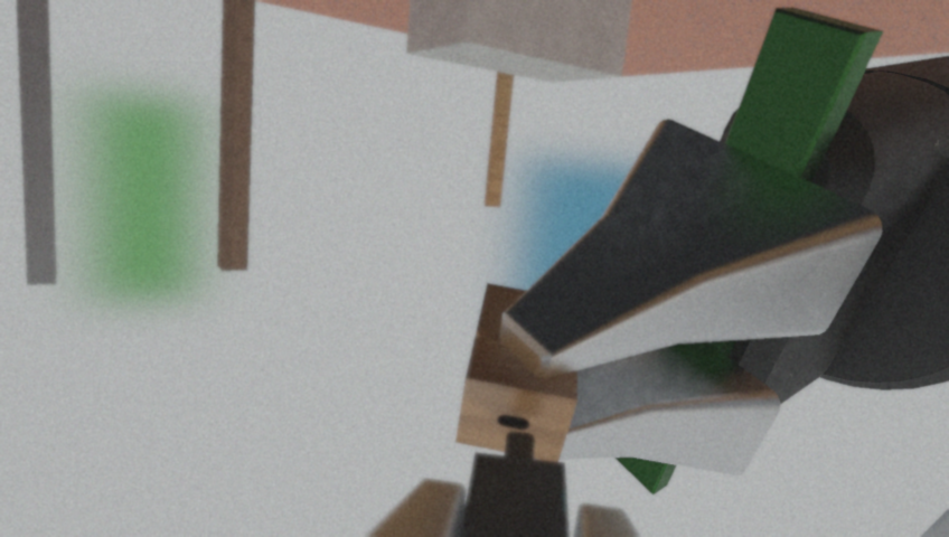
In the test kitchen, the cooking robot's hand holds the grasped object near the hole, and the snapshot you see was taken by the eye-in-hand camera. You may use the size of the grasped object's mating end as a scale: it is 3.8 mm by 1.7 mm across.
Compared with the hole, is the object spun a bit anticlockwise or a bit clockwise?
anticlockwise
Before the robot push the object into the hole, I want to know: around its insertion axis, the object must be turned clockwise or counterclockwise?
Clockwise
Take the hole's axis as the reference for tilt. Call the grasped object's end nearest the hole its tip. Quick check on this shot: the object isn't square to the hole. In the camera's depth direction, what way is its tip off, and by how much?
Away from the camera, 16°
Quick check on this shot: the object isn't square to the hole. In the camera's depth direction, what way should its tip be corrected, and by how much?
Toward the camera, 16°
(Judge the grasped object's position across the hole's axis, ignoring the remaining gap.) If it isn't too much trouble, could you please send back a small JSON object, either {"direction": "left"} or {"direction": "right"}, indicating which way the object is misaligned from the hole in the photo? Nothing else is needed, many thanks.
{"direction": "right"}
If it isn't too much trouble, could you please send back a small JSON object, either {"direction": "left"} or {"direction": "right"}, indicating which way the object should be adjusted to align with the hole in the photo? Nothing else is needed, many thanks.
{"direction": "left"}
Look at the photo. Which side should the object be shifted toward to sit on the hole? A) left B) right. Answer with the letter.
A
